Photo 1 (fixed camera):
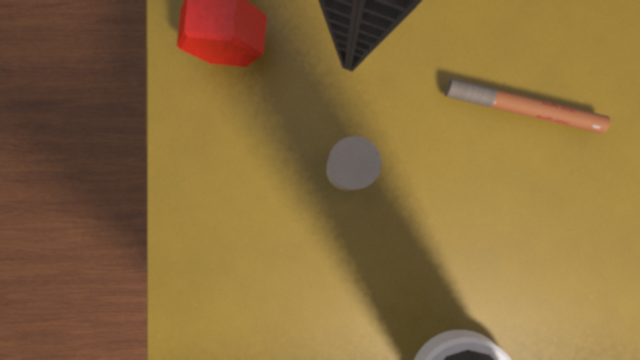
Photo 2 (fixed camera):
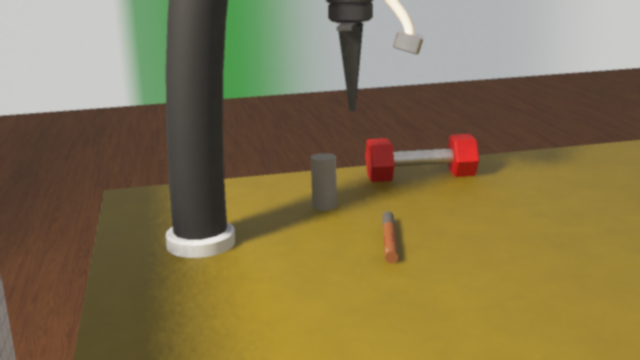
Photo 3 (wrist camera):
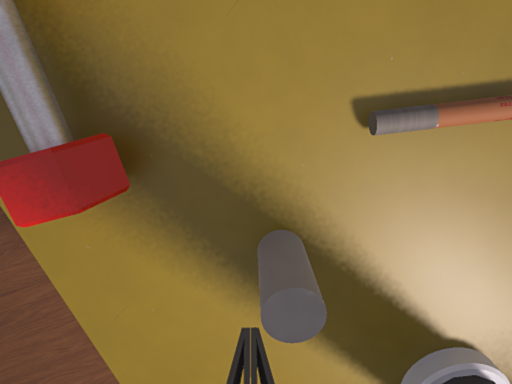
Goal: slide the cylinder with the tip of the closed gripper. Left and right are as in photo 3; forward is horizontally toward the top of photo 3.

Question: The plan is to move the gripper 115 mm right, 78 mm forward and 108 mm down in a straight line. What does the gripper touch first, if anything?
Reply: Nothing
